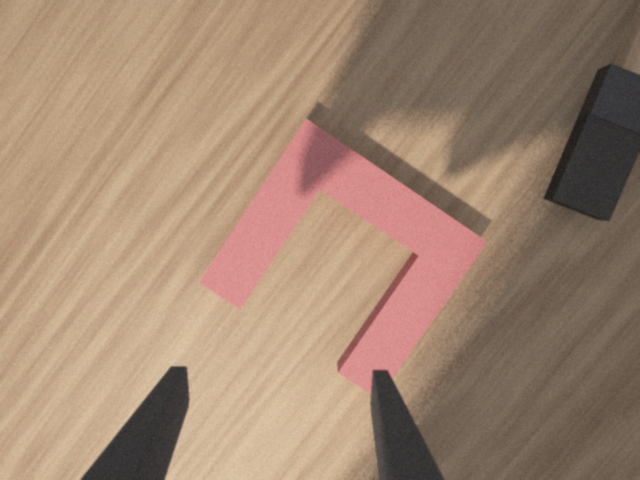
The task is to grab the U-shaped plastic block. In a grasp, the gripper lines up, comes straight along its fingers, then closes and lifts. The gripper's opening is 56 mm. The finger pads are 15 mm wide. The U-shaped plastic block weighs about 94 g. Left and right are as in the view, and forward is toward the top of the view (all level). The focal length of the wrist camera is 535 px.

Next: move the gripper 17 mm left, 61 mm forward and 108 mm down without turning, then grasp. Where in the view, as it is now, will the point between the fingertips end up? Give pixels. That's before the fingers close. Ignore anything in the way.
(258, 187)

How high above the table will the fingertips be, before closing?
14 mm

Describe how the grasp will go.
A finger hits the U-shaped plastic block on the way in.

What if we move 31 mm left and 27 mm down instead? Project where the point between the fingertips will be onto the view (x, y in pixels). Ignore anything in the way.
(199, 357)

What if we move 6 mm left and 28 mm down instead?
(267, 356)

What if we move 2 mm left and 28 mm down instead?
(278, 357)
